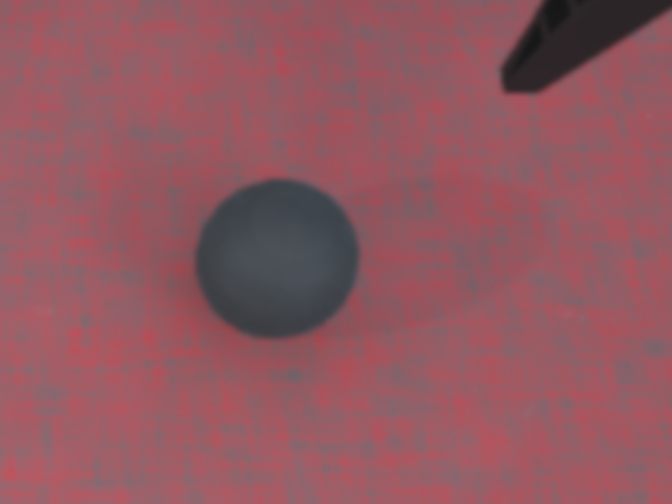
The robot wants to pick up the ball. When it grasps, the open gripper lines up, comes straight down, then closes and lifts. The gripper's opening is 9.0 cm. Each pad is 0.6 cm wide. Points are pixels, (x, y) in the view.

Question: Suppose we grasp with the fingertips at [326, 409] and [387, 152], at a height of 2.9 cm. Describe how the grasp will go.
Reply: A finger catches its edge, and pushes it aside.
